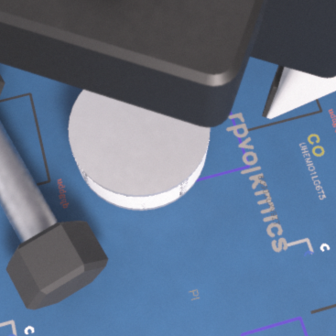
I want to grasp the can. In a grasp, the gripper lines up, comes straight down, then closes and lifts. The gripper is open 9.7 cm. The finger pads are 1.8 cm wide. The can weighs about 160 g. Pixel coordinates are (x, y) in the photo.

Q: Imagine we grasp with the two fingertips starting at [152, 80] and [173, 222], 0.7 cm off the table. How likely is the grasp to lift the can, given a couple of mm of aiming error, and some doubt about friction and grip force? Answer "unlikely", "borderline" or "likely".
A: borderline
